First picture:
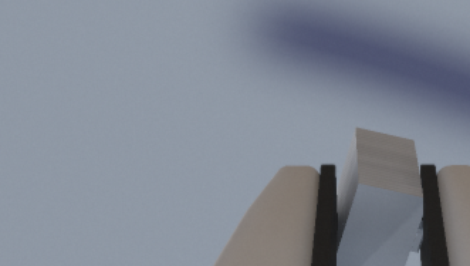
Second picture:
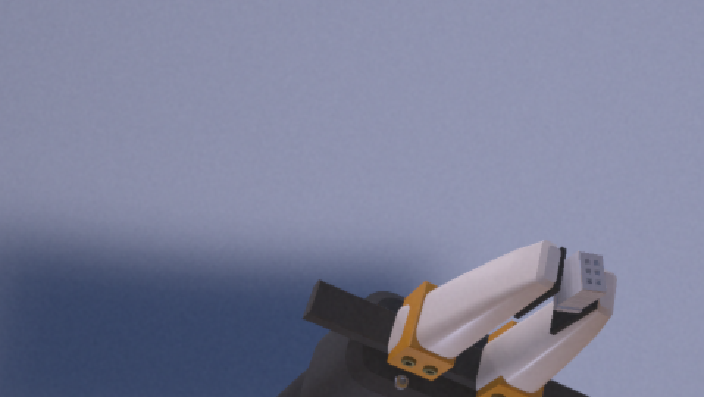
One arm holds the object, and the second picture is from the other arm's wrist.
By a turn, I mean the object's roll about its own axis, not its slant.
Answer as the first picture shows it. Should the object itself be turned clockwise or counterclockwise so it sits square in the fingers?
counterclockwise
